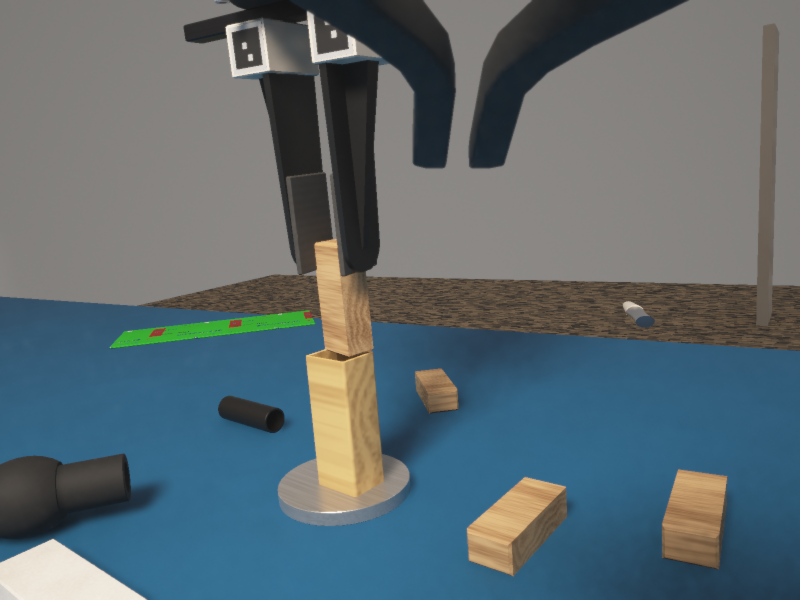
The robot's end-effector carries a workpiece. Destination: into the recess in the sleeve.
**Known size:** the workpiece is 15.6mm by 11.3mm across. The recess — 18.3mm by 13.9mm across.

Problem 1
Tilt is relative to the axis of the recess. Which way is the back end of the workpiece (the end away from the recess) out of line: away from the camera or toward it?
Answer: Toward it
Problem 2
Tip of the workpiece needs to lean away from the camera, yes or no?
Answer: No
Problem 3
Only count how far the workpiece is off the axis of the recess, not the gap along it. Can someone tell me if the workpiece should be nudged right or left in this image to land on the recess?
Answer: It should be nudged left.
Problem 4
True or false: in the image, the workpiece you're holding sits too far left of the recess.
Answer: False
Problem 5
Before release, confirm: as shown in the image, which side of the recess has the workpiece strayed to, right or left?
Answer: Right
